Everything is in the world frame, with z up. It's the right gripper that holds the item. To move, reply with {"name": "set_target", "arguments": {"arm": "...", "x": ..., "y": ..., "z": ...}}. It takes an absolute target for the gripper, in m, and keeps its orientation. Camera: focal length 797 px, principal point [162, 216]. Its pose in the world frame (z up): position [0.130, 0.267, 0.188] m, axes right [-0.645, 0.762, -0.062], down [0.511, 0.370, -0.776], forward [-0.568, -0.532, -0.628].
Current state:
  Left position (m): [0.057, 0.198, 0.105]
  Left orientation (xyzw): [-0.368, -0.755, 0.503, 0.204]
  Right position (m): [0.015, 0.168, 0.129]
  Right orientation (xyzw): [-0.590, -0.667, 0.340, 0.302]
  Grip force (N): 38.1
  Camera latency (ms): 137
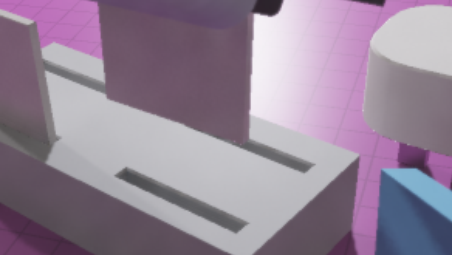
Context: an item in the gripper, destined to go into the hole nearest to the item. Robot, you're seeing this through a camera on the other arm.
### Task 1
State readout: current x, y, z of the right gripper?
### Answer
[0.015, 0.168, 0.129]

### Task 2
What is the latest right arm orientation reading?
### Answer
[-0.590, -0.667, 0.340, 0.302]

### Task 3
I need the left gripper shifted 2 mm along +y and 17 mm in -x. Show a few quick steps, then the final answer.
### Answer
Now at [0.057, 0.198, 0.105]
Move by [-0.017, 0.002, 0.000]
x: 0.057 - 0.017 = 0.040
y: 0.198 + 0.002 = 0.200
z: 0.105 + 0.000 = 0.105
So: {"name": "set_target", "arguments": {"arm": "left", "x": 0.040, "y": 0.200, "z": 0.105}}
